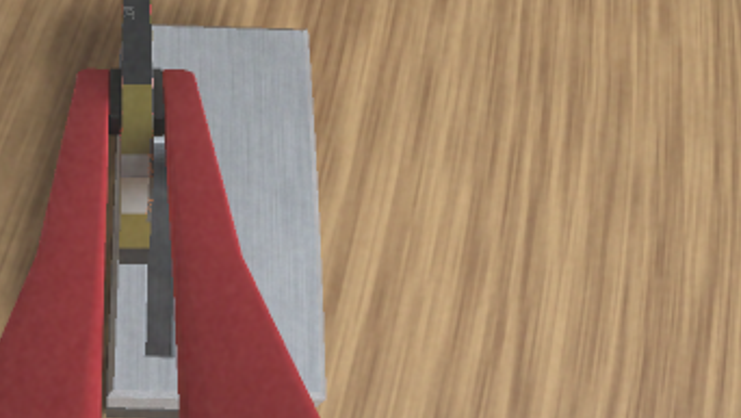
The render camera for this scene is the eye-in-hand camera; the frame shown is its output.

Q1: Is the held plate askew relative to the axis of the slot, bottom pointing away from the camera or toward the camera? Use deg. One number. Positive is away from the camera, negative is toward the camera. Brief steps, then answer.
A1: If it were straight, the held plate would be seen about 24° from end-on
It's seen about 31° from end-on
Its tail end leans 31 - 24 = 7° away from the camera, so its bottom points toward the camera
=> -7
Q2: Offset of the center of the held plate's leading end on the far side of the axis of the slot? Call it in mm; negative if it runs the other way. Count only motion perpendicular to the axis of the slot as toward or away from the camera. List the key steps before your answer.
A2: Bottom at (133, 151), slot at (161, 244)
Gap along the axis ≈ 29.5 mm
Pushed straight in, it lands at (131, 199)
Its miss has a component of 42.7 px away from the camera
Scale that way ≈ 3.85 px/mm
Offset = 42.7 / 3.85 = 11.1 mm
=> 11.1
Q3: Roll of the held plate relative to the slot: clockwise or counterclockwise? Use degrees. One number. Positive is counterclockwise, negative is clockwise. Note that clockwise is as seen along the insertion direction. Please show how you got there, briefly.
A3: Across its bottom, its midline runs from (120, 151) to (147, 151)
Matched to the slot, that would run from (120, 150) to (147, 151)
So it's rolled about 1° counterclockwise
=> 1
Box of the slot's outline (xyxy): [145, 141, 175, 355]
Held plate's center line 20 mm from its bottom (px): (135, 99)
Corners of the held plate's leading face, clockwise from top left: (121, 52), (146, 52), (147, 264), (119, 264)
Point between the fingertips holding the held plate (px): (135, 77)
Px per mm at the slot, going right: 4.2
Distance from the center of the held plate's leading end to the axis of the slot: 13.7 mm
